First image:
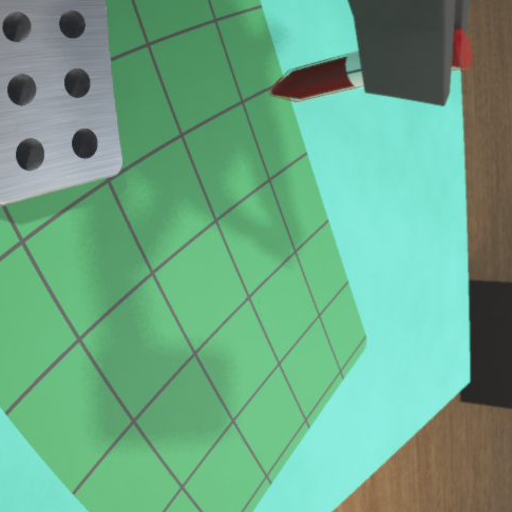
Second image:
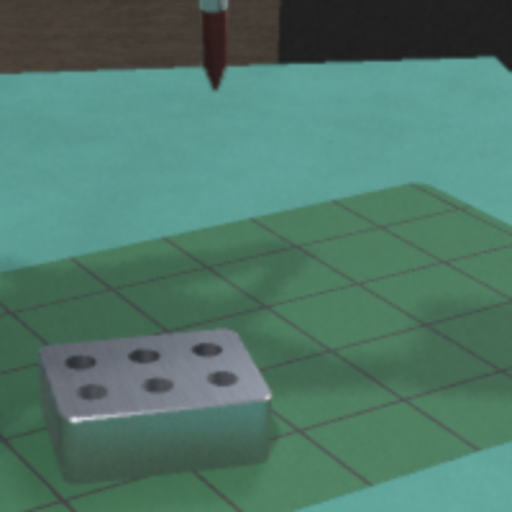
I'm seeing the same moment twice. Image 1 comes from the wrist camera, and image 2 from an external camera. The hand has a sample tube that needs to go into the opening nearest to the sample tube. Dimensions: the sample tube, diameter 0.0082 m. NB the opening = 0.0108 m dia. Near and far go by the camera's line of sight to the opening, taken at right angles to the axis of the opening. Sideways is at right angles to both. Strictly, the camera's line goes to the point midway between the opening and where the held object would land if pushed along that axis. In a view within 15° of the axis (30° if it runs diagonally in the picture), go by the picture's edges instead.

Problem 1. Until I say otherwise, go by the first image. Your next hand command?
Tilt the sample tube's back end 3° toward the bottom of the picture, pivoting on its tip. Move the sample tube 1.3 mm toward the top of the picture and 1.4 mm further from the camera. Then push it straight in.

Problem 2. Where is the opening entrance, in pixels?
(84, 143)

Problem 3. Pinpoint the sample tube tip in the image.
(271, 92)

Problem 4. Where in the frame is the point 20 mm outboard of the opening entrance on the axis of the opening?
(116, 132)

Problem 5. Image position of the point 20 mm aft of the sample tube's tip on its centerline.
(340, 73)

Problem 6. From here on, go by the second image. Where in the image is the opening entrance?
(206, 349)

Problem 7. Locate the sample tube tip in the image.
(215, 91)

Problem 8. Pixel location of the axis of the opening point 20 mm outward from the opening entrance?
(207, 294)

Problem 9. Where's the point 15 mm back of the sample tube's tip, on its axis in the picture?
(214, 40)

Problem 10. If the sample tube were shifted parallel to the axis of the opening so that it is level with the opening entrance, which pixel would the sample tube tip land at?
(212, 351)

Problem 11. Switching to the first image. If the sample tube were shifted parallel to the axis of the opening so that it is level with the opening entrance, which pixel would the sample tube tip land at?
(82, 148)

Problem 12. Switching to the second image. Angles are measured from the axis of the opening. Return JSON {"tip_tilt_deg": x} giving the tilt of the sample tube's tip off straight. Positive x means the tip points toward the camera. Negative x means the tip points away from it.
{"tip_tilt_deg": -2}

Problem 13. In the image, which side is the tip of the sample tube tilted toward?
Right
